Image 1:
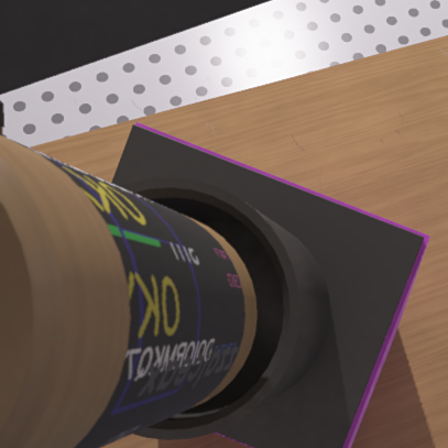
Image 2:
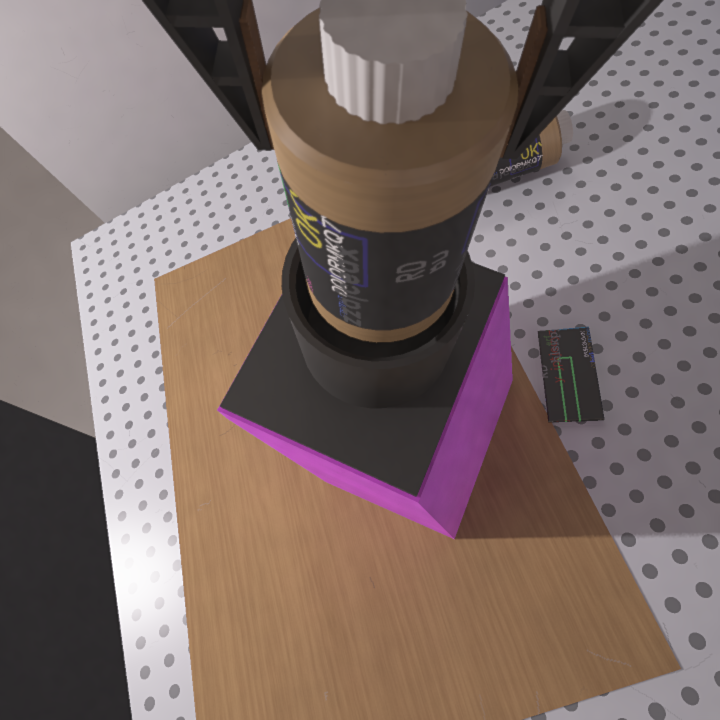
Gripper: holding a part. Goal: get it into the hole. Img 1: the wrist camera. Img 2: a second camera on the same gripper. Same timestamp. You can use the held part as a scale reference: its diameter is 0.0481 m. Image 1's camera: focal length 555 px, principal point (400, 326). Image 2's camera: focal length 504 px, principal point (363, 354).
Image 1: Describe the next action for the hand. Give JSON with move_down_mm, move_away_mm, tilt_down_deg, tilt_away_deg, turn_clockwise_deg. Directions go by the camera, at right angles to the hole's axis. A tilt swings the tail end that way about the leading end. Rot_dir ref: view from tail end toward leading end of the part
{"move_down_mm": -1.0, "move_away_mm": -1.1, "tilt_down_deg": 0, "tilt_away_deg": 0, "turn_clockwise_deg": 0}
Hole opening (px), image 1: (169, 309)
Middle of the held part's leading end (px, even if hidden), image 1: (160, 313)
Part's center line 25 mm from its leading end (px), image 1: (103, 313)
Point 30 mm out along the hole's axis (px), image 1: (102, 308)
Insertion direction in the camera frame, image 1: [0.01, -0.02, 1.00]
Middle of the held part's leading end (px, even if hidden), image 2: (380, 276)
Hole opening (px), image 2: (377, 277)
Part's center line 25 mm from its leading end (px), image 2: (382, 233)
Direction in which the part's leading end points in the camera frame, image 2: [0.01, 0.34, 0.94]
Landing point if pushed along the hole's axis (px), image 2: (380, 280)
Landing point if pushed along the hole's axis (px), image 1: (164, 313)
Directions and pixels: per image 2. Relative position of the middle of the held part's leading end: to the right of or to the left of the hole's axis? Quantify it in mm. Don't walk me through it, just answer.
Right, 1.0 mm
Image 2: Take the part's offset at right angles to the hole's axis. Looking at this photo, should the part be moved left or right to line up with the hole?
It should be moved left.
